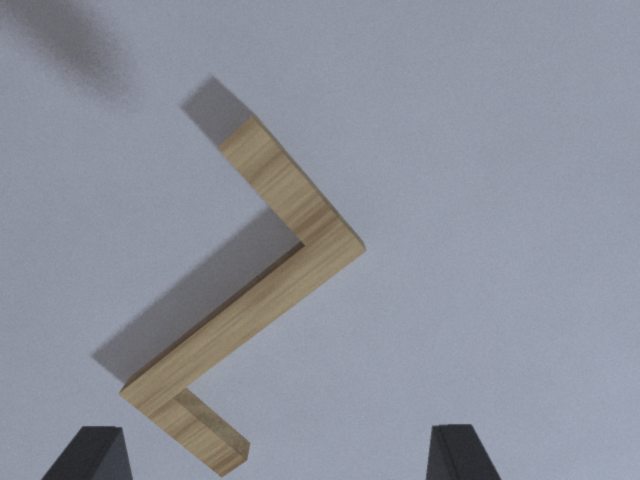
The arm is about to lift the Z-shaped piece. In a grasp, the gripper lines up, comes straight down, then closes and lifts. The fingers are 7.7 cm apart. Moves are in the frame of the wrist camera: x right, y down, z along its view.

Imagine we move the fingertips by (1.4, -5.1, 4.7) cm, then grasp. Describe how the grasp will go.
The fingers miss it, and close on air.

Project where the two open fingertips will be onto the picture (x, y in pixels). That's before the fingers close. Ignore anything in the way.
(227, 252) and (432, 252)

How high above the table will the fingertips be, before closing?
1.3 cm
